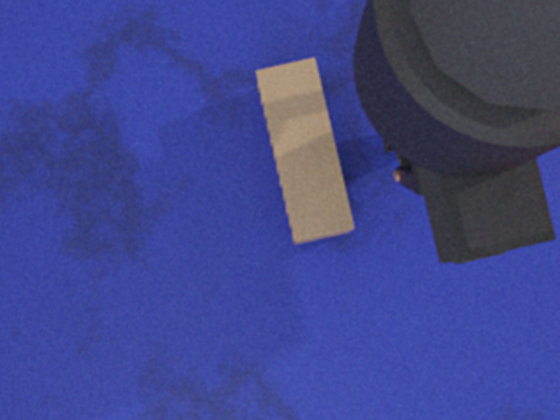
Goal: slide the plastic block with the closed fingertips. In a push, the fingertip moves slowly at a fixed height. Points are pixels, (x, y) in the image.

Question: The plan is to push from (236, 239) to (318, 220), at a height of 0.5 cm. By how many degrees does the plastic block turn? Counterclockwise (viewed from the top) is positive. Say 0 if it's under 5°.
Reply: 36
